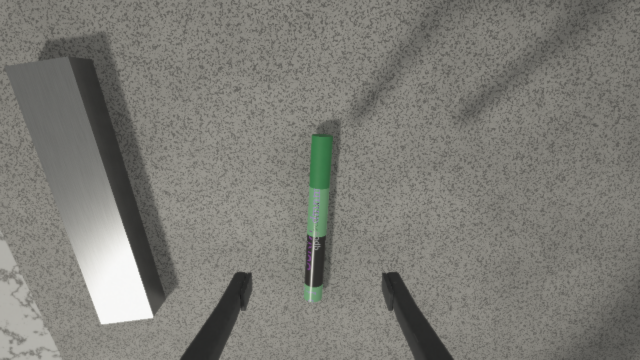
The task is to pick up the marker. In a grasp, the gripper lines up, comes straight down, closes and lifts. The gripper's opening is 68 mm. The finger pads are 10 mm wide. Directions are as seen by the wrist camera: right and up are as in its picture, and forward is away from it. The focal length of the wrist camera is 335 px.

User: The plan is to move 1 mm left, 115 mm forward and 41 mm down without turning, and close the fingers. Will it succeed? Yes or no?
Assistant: Yes
